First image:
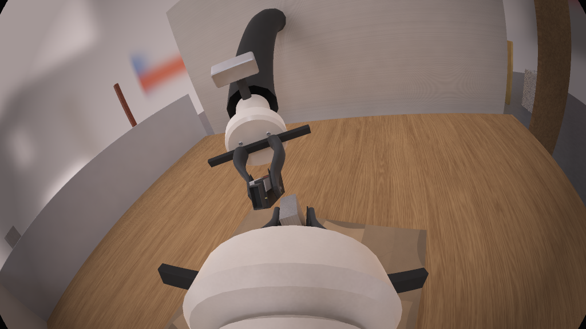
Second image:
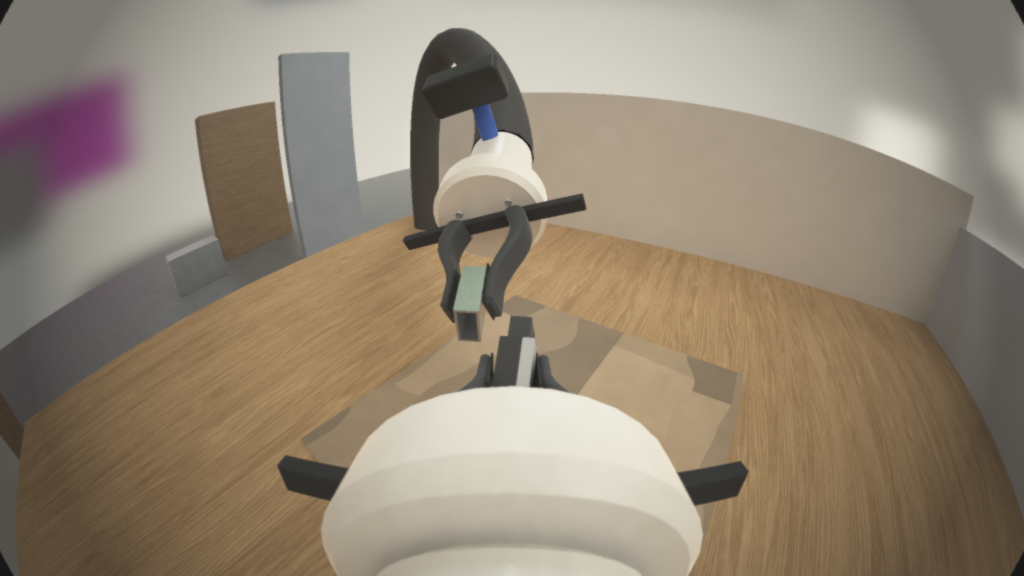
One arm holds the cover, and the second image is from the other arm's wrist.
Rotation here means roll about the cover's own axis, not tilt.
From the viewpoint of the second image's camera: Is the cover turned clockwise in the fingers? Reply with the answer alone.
Yes

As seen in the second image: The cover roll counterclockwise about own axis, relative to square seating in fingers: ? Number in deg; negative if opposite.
-20

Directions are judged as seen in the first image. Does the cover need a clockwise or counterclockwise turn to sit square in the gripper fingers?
Clockwise

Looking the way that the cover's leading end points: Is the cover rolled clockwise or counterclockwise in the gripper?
Counterclockwise
